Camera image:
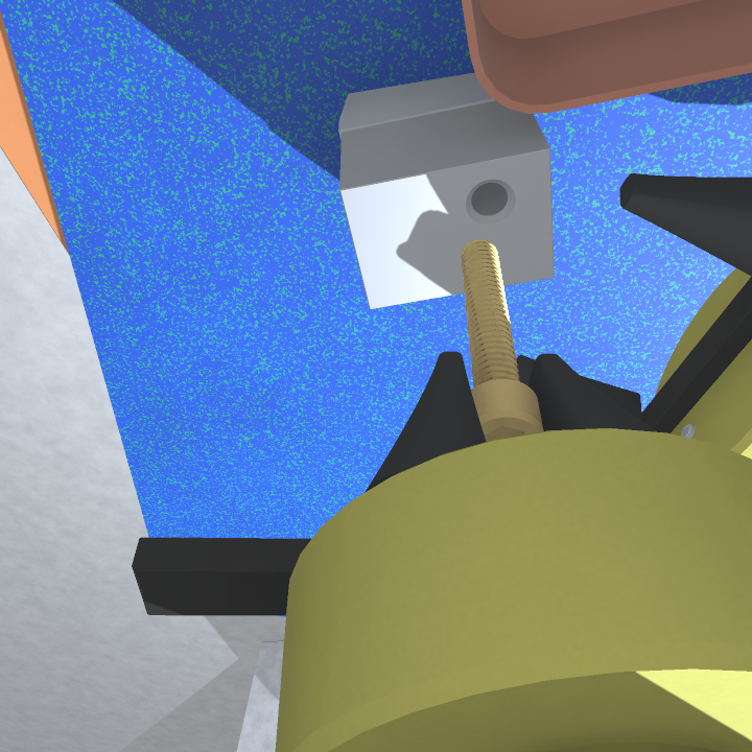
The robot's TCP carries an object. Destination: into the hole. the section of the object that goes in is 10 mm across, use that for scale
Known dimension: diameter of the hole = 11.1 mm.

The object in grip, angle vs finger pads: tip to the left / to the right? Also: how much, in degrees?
Right, 3 deg
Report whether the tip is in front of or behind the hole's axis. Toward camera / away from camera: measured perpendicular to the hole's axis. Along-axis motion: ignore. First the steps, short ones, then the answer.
Tip at x=479, y=254, hole at x=490, y=202
Gap along the axis ≈ 31.8 mm
Pushed straight in, it lands at x=465, y=198
Its miss has a component of 11.9 px toward the viewer
Scale that way ≈ 2.95 px/mm
Offset = 11.9 / 2.95 = 4.0 mm
Answer: In front
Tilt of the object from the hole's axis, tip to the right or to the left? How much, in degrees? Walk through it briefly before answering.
Tip at x=479, y=254
50 mm back along its center line: x=495, y=379
If it were straight, that would be at x=510, y=378
The difference has a component of 14.0 px to the left
At about 4.74 px/mm, that's 14.0 / 4.74 = 3.0 mm
Its back end leans asin(3.0 / 50) = 3° that way, so its tip points to the right
Answer: Right, 3 deg
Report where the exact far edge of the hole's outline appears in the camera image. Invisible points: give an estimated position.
x=494, y=218
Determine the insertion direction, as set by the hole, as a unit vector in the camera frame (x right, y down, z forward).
[-0.02, -0.66, 0.75]
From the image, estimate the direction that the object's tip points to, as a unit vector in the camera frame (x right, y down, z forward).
[0.04, -0.67, 0.74]
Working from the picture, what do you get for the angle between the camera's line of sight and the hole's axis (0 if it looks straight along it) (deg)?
29 deg
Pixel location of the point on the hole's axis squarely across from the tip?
x=507, y=258
